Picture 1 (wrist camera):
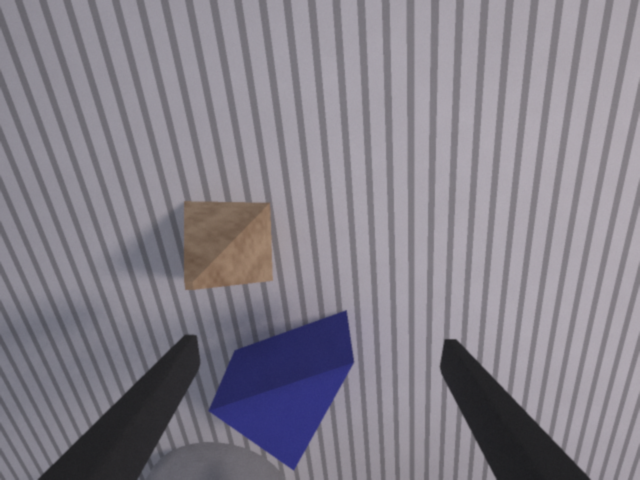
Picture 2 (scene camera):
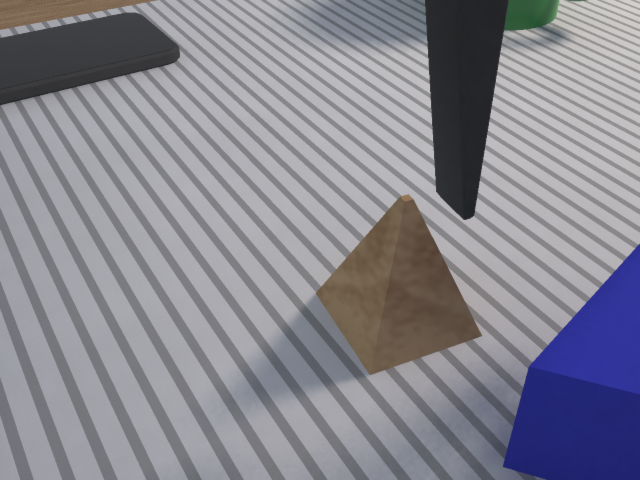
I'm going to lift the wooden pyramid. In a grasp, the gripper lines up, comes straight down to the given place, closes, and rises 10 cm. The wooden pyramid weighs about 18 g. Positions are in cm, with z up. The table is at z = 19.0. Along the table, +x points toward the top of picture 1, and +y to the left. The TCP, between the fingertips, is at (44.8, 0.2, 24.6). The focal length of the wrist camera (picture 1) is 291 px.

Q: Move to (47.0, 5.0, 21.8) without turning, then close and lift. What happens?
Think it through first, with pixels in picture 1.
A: Open fingertips: (105, 259) and (306, 263)
Their height above the table: 2.8 cm
Way in: clear.
The fingers overlap it by 2.0 cm from their tips.
Width at the pads: 1.8 cm
Once gripped, the pads press on it about 20° from head-on.
Weight: about 18 g
Center of mass: (222, 251), 0.1 cm horizontally from the middle of where it's gripped
The pads can hold that.
Answer: It's held firmly, and lifts cleanly.

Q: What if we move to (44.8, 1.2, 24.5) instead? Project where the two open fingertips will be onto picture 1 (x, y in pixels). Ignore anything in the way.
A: (171, 346) and (411, 350)

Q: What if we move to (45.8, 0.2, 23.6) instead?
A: (206, 309) and (434, 313)
